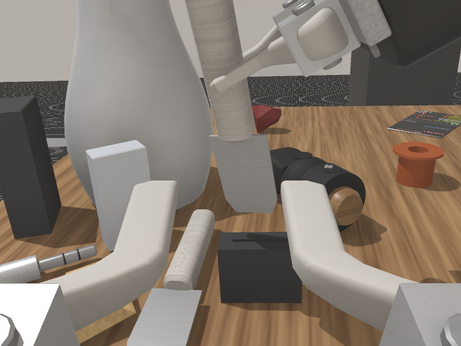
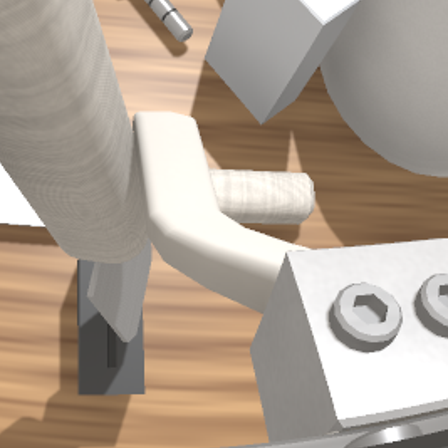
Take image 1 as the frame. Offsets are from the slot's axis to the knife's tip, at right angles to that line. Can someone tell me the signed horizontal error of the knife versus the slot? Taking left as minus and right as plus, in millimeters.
-2.3 mm

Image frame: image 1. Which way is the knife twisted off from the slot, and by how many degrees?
Clockwise, 13°

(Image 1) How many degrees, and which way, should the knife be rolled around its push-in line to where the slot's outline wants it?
13° counterclockwise.

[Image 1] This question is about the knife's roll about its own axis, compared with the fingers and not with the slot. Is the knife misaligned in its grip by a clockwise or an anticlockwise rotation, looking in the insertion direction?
Clockwise

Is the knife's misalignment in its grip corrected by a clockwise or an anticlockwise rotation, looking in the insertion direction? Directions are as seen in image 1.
Anticlockwise

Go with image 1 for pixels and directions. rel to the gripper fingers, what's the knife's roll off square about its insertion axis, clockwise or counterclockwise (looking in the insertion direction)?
clockwise

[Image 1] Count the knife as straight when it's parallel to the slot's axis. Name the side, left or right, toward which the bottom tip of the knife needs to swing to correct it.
left

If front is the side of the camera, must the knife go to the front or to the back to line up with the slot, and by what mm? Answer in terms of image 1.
To the front, 6.1 mm.

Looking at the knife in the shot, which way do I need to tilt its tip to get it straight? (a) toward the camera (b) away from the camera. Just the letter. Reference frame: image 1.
a

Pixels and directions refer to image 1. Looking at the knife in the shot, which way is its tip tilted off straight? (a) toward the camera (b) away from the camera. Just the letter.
b

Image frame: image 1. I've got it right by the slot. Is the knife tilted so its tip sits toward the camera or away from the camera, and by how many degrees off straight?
Tip away from the camera, 14°
